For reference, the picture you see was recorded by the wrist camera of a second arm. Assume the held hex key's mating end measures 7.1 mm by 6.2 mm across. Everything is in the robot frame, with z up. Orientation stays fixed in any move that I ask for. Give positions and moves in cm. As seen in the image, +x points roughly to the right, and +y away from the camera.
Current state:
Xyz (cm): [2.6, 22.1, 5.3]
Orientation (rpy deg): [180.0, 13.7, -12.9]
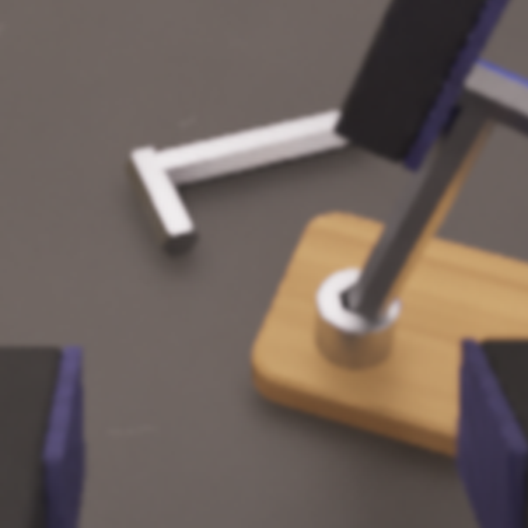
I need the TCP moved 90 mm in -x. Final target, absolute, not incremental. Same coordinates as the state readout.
[-6.4, 22.1, 5.3]
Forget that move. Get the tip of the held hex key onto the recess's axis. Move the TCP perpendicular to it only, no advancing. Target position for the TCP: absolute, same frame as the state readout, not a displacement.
[2.5, 22.3, 5.3]
